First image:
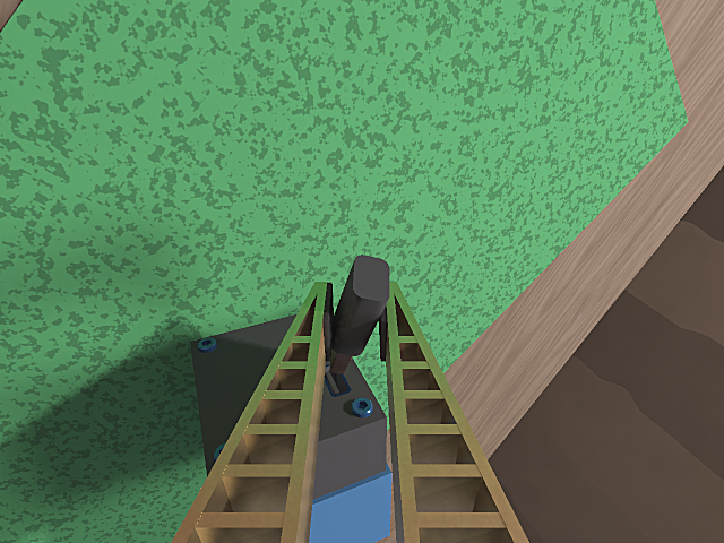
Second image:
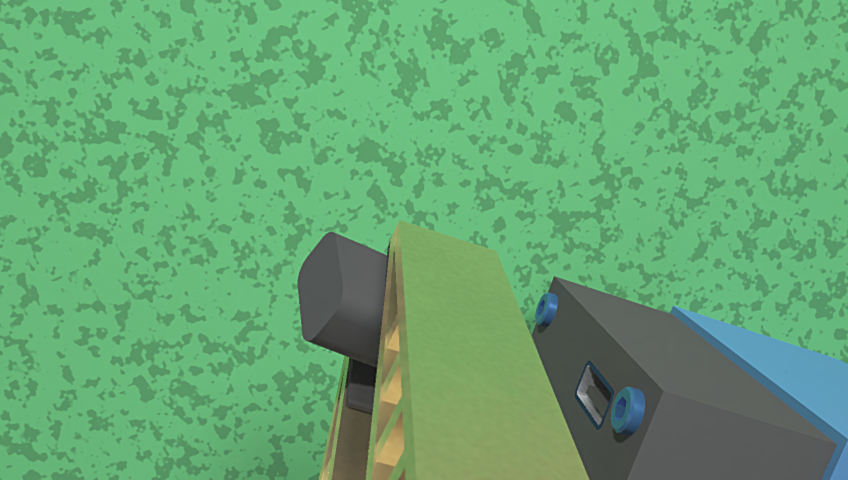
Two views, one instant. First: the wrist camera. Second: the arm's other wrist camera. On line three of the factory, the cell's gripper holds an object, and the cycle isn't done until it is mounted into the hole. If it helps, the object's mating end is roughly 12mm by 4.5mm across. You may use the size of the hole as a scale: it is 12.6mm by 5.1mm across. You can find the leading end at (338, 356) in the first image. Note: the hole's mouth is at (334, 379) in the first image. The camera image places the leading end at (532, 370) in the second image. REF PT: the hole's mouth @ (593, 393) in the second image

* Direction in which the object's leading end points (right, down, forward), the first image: [-0.26, 0.67, 0.70]
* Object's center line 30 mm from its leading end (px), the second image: (362, 302)
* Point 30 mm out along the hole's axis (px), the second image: (403, 336)
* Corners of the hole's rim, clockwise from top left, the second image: (587, 363), (612, 394), (599, 426), (576, 393)
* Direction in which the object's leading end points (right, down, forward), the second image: [0.79, 0.37, 0.50]
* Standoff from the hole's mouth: 10.7 mm
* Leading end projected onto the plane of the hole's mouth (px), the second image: (598, 391)
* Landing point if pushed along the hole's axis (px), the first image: (339, 381)

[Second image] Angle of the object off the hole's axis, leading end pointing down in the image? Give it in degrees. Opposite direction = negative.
+4

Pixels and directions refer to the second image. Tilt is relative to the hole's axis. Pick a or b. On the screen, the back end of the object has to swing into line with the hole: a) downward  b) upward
a

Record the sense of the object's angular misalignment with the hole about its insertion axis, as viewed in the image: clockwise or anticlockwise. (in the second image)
clockwise

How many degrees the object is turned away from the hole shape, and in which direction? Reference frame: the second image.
23° clockwise

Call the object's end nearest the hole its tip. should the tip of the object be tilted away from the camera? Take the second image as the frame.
no

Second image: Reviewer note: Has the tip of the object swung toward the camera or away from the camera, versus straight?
The tip has swung 21° away from the camera.

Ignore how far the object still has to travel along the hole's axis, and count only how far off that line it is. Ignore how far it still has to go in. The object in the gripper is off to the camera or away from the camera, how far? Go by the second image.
To the camera, 1.8 mm.

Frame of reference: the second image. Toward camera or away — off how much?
1.8 mm toward the camera.
